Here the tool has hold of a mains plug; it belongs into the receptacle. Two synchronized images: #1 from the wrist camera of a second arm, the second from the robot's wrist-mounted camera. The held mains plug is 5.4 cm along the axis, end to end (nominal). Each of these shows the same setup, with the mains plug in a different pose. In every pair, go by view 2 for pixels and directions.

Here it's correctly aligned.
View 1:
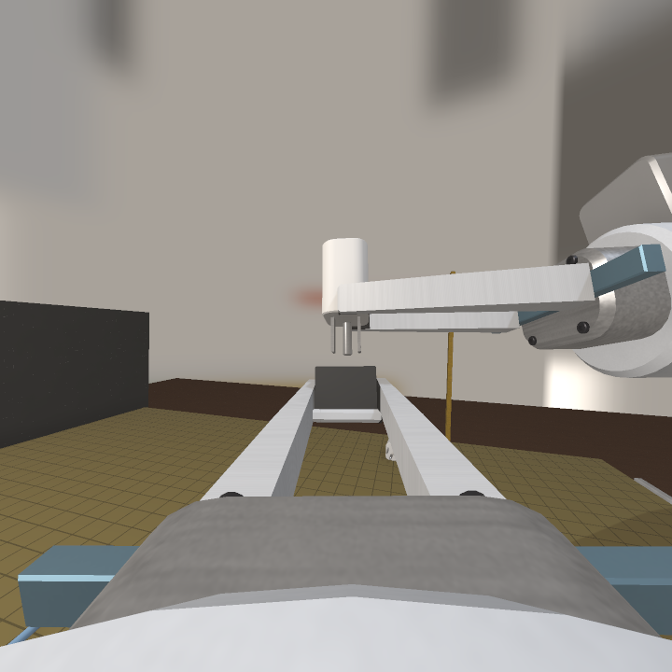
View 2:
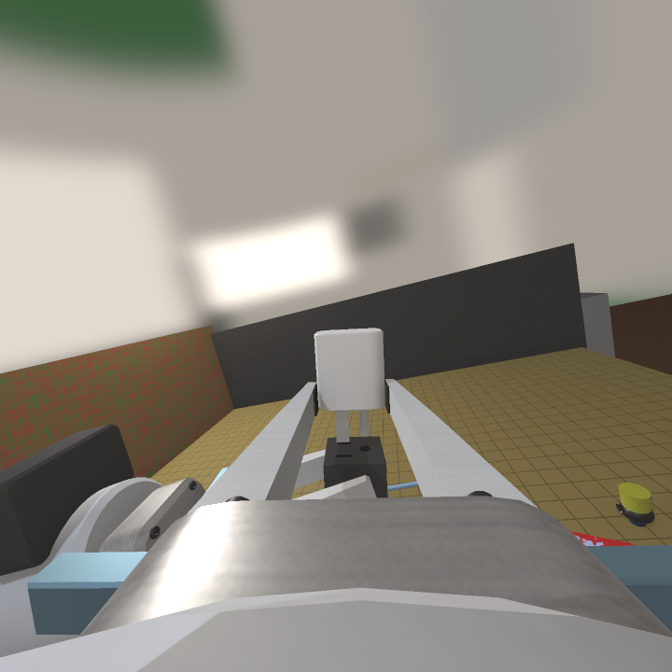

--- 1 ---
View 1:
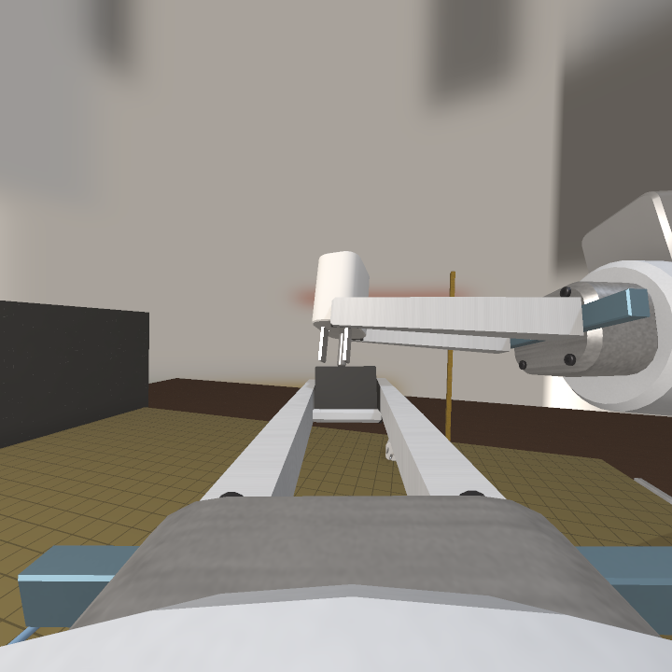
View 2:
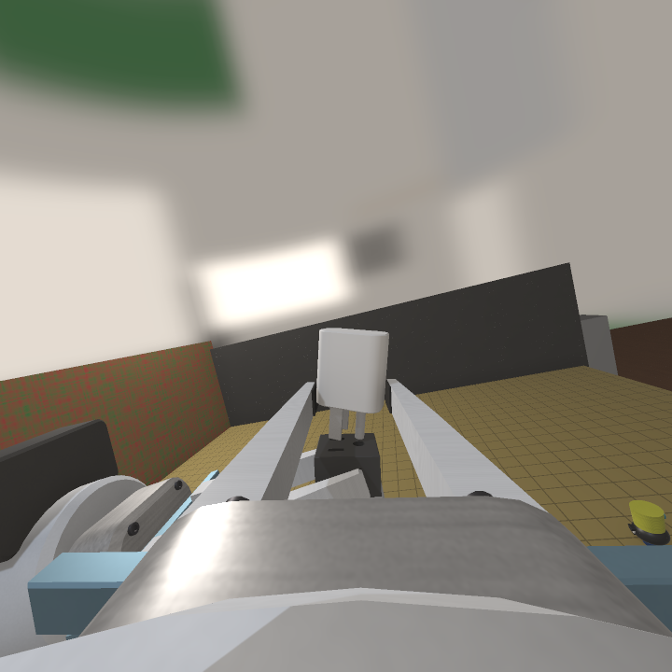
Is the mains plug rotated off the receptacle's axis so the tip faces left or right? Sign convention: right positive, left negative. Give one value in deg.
-6
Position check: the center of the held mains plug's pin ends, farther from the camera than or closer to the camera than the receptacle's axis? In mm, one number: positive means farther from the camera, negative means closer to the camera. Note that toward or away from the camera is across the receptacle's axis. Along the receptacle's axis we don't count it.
+4.8
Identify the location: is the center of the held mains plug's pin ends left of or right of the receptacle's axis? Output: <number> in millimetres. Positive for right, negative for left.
+0.8
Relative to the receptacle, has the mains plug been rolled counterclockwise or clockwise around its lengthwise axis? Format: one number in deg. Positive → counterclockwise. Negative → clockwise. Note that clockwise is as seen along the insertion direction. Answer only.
-15
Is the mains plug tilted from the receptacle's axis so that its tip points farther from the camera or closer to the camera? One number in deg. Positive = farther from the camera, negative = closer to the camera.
+4
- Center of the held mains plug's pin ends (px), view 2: (348, 435)
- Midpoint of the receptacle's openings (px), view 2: (346, 443)
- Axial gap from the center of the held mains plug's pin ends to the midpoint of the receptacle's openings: 2.2 mm

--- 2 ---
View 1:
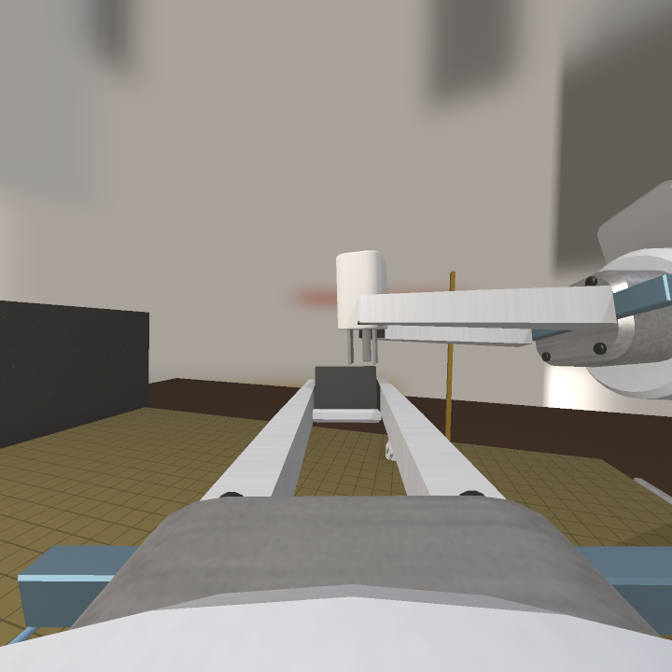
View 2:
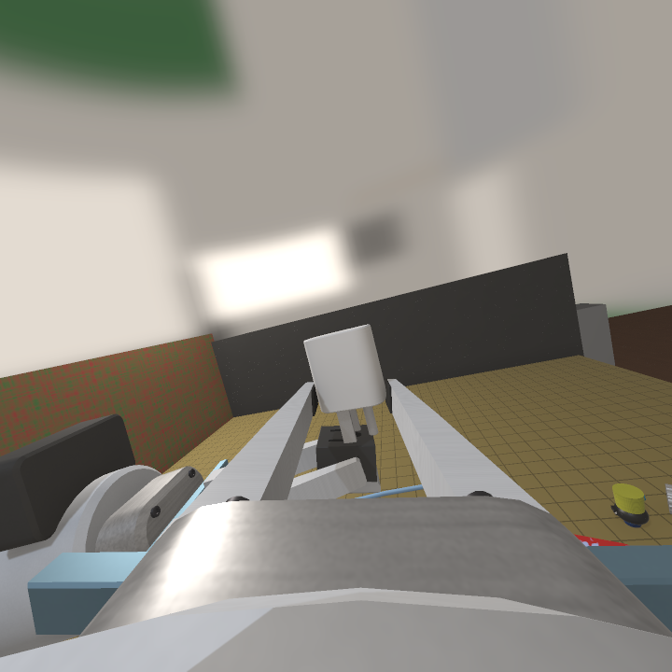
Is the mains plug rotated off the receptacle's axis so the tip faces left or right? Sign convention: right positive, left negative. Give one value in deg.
+11
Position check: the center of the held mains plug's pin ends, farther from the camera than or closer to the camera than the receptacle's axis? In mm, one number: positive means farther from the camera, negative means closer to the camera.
-9.0
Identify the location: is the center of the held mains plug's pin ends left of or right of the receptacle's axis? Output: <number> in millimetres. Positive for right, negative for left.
+9.0
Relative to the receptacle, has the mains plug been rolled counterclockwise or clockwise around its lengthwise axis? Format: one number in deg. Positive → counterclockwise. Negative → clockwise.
-12
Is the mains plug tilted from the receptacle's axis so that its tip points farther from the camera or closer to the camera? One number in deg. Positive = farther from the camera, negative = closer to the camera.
0
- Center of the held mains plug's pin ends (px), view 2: (362, 435)
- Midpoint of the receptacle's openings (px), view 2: (345, 434)
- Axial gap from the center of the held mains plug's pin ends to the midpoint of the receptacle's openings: 3.4 mm

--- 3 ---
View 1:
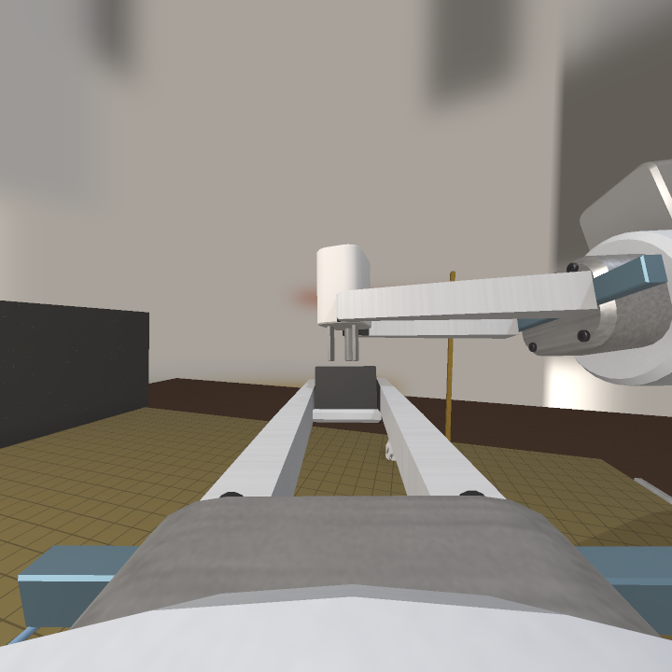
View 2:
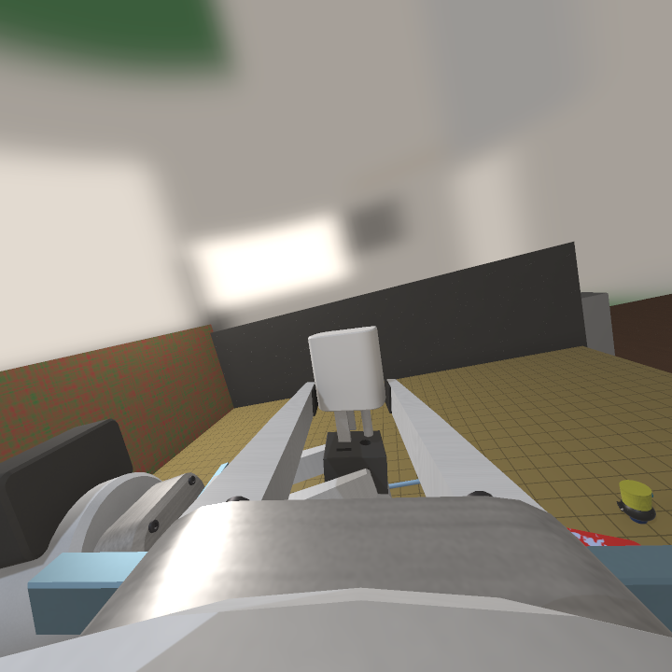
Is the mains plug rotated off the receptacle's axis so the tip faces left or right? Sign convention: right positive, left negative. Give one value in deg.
+5
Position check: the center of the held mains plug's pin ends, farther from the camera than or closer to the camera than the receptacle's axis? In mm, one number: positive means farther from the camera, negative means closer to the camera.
+0.5
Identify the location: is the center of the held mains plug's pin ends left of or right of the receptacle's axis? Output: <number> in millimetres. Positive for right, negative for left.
+2.0
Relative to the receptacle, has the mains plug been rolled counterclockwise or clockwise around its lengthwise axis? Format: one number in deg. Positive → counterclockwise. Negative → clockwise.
-13
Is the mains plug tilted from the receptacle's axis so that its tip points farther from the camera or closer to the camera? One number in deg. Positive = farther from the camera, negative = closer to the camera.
0
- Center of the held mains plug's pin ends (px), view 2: (357, 435)
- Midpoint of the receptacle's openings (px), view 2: (354, 442)
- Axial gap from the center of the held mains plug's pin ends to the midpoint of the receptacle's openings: 3.7 mm

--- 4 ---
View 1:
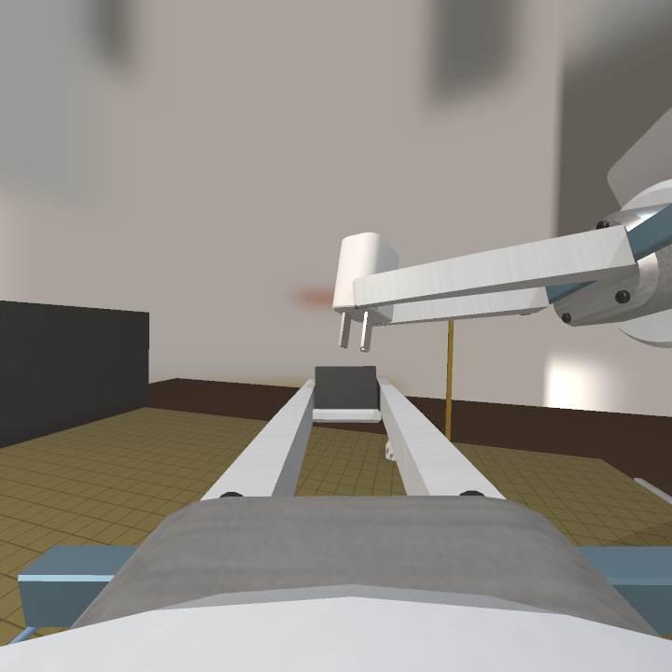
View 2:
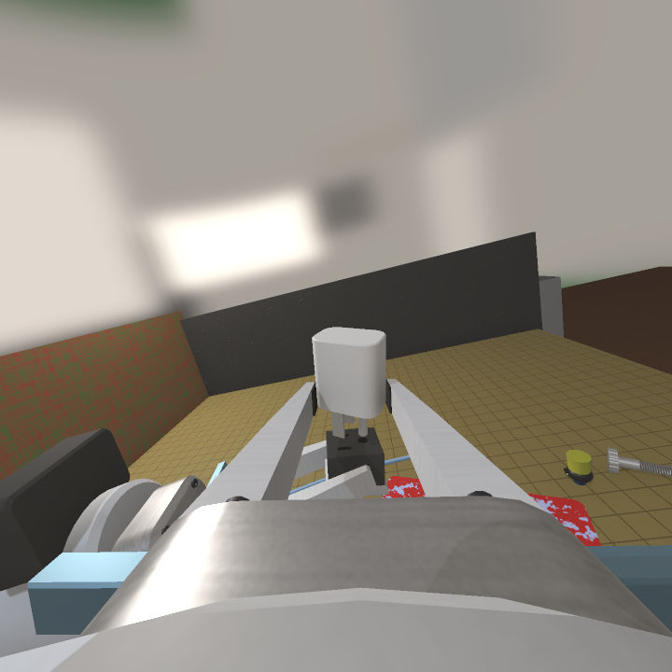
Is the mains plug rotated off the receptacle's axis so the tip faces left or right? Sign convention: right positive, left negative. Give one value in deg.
0
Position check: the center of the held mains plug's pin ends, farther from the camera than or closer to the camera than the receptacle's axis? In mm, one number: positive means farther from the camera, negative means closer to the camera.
-6.0
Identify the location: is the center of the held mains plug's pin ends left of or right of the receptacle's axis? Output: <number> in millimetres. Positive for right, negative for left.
+0.3
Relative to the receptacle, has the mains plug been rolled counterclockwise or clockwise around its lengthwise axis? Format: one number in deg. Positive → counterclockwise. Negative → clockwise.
-29
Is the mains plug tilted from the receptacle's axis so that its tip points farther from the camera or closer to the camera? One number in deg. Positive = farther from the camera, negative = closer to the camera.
+8
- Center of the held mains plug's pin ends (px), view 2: (352, 431)
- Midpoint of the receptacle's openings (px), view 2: (352, 441)
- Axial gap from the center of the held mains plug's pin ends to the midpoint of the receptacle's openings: 9.1 mm
